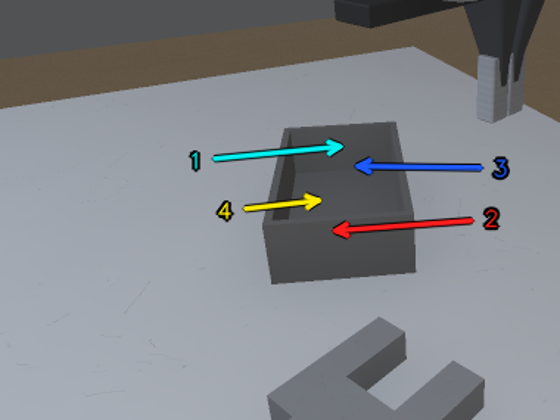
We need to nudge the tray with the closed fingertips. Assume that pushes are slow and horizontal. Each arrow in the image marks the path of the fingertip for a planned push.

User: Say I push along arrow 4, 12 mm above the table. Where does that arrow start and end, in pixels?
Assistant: From [245, 208] to [318, 200]

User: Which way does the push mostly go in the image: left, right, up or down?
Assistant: right

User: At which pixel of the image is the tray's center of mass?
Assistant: [342, 198]

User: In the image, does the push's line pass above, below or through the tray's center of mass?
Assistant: Through it

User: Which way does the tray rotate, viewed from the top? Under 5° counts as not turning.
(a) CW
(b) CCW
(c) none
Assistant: c
